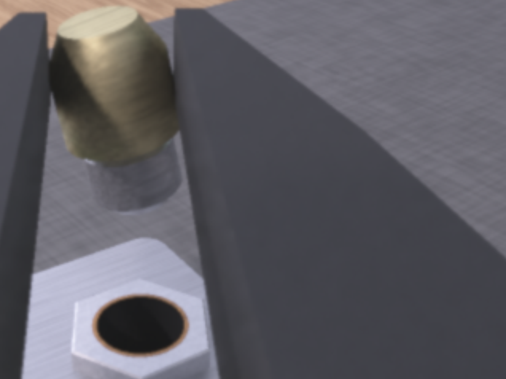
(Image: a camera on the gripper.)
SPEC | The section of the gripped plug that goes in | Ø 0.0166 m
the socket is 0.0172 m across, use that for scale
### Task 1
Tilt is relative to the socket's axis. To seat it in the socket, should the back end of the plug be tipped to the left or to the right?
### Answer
right

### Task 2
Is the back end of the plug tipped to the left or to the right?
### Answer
left

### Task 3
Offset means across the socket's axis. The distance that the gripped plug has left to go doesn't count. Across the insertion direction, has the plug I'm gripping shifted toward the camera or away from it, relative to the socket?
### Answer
It has shifted away from the camera.
